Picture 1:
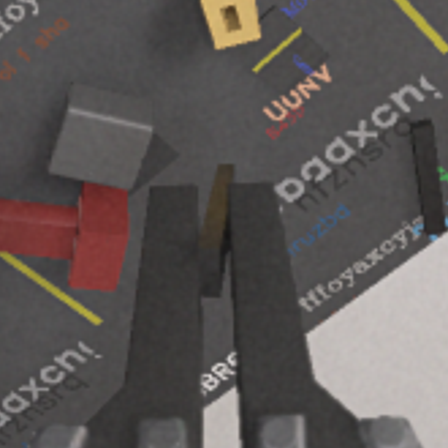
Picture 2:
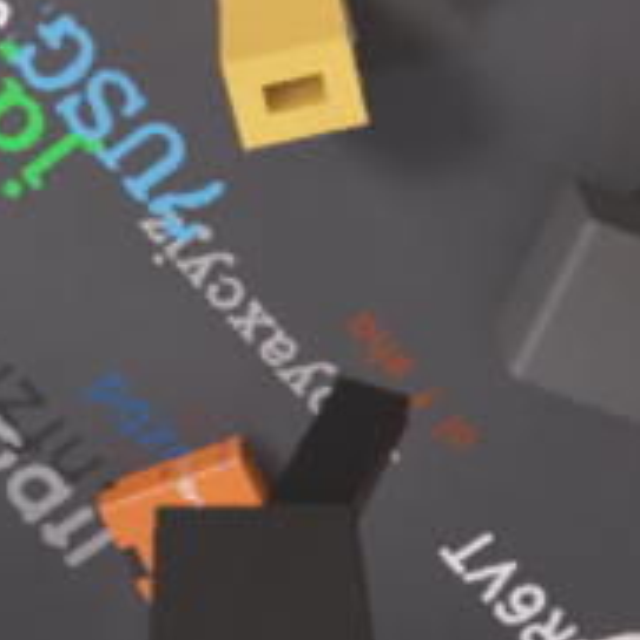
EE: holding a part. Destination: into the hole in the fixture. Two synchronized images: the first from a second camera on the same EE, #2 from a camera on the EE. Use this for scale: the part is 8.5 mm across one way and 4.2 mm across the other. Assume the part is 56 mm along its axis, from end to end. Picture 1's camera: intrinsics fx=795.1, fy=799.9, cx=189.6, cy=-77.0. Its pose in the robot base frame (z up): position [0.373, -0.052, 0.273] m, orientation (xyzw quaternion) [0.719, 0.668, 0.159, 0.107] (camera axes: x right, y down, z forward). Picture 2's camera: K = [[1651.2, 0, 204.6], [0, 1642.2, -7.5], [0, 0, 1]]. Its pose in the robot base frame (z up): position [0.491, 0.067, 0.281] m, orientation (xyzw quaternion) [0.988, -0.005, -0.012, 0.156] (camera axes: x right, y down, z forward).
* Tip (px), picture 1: (226, 181)
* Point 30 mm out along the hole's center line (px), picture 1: (235, 70)
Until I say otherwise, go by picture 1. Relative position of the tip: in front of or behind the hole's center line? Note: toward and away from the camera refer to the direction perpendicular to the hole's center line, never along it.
Behind
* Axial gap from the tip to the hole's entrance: 70.0 mm
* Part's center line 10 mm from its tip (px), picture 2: (342, 455)
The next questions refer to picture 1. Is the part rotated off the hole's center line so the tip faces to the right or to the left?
Right
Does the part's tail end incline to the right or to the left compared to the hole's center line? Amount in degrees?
Left, 3.8°
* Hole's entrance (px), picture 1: (231, 18)
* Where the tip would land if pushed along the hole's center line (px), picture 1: (217, 34)
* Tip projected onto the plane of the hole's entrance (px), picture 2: (331, 119)
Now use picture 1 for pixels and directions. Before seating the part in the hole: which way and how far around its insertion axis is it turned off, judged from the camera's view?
clockwise 13.9°
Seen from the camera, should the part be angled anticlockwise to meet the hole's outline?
Yes
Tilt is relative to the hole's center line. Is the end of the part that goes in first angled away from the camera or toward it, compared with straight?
away
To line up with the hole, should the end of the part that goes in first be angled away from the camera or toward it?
toward
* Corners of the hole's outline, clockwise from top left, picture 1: (219, 8), (234, 4), (242, 29), (227, 33)
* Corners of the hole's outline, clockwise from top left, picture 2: (260, 86), (321, 72), (329, 101), (268, 115)
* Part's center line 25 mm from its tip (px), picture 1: (220, 214)
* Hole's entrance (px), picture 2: (295, 93)
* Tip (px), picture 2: (373, 399)
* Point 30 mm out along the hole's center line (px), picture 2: (306, 191)
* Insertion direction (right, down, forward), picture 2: [0.00, -0.39, 0.92]
